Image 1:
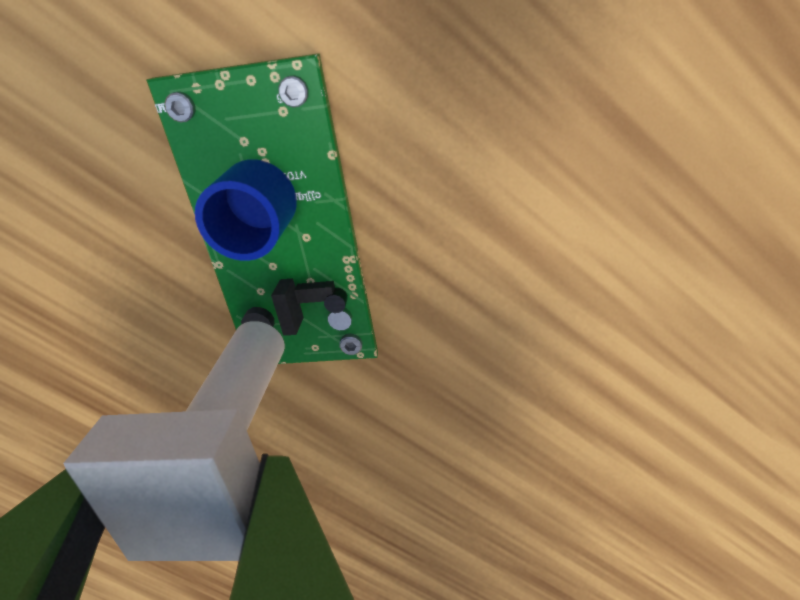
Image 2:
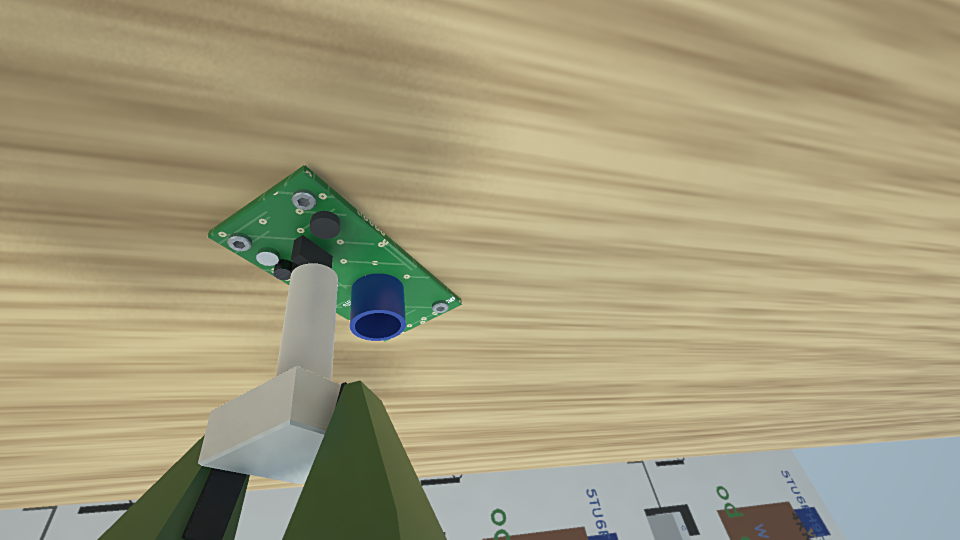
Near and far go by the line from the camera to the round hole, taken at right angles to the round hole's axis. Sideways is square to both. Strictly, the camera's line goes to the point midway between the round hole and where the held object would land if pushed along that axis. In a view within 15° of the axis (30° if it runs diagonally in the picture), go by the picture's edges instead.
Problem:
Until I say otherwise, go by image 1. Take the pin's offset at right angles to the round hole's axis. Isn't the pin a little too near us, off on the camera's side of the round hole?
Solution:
No

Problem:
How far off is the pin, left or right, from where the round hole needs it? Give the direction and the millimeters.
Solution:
16.3 mm right
